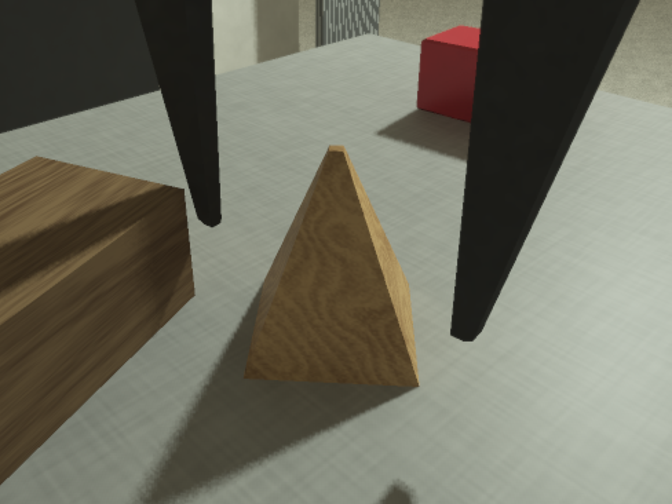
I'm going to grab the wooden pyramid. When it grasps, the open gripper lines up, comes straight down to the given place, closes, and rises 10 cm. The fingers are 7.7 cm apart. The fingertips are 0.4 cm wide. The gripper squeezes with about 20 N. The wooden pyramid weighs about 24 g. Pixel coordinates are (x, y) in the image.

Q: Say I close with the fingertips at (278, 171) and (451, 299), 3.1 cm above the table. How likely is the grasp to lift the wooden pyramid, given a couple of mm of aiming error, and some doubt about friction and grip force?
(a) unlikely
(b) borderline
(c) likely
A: b
